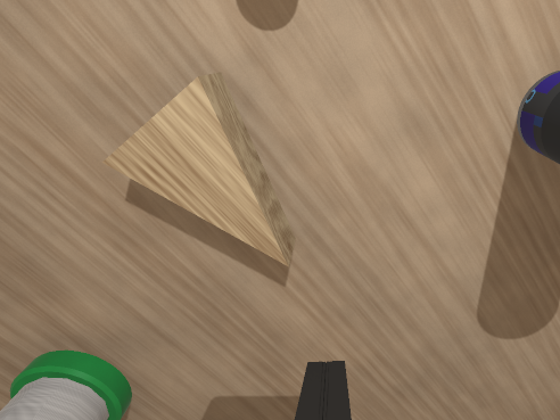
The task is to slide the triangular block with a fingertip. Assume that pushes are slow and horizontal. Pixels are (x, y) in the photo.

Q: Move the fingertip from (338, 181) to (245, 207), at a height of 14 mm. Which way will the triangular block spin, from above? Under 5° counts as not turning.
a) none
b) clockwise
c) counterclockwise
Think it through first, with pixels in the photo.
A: In the photo, it goes mostly left.
The center of mass is at (211, 166). Projected to the push's height, it's at (214, 163).
The push's line passes below the center of mass.
Pushing left, below the center of mass, turns it clockwise.
Answer: b
